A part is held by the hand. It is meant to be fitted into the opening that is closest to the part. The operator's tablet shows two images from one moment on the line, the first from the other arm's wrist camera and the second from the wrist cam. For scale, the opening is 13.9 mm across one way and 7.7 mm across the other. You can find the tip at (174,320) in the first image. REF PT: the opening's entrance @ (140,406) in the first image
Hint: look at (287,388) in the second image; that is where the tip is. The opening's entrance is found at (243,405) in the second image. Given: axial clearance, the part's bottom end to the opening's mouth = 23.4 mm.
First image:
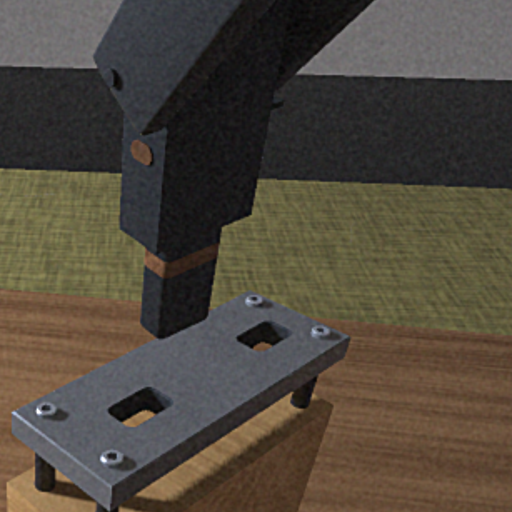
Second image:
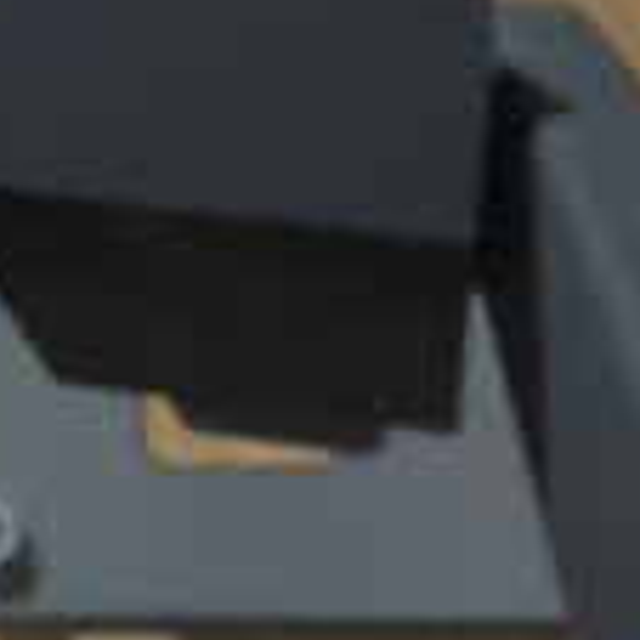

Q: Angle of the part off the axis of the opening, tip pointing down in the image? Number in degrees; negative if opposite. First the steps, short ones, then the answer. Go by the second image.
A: Tip at (287,388)
50 mm back along its center line: (231,172)
If it were straight, that would be at (353,116)
The difference has a component of 54.5 px down in the image
At about 22.13 px/mm, that's 54.5 / 22.13 = 2.5 mm
Its back end leans asin(2.5 / 50) = 3° that way, so its tip points up in the image
=> -3
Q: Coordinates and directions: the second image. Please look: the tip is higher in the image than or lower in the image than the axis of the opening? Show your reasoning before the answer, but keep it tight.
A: Tip at (287,388), opening at (243,405)
Gap along the axis ≈ 23.4 mm
Pushed straight in, it lands at (267,469)
Its miss has a component of 63.5 px down in the image
Scale that way ≈ 14.73 px/mm
Offset = 63.5 / 14.73 = 4.3 mm
=> lower
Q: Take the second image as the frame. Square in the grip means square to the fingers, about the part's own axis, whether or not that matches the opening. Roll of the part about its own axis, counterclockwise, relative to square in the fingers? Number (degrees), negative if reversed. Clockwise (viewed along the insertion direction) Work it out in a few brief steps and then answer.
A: Across its tip, its midline runs from (187,375) to (388,401)
Square in the fingers, that would run from (186,390) to (388,386)
So it's rolled about 8° clockwise
=> -8
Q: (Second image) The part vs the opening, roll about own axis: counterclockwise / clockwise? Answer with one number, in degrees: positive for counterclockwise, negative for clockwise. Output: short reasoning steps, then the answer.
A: Across its tip, its midline runs from (187,375) to (388,401)
Matched to the opening, that would run from (186,390) to (388,386)
So it's rolled about 8° clockwise
=> -8
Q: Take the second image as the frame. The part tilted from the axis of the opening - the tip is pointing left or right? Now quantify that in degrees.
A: 6° right
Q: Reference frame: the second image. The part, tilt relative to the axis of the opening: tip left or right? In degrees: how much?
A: 6° right
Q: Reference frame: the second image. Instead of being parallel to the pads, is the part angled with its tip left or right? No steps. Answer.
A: right
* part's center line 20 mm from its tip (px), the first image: (184,231)
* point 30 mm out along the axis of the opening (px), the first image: (155,285)
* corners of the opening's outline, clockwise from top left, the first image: (106,410), (149,386), (174,402), (131,427)
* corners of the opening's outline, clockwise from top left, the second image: (145,349), (339,350), (343,462), (144,461)
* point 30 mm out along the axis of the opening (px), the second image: (264,288)
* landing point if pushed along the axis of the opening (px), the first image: (160,412)
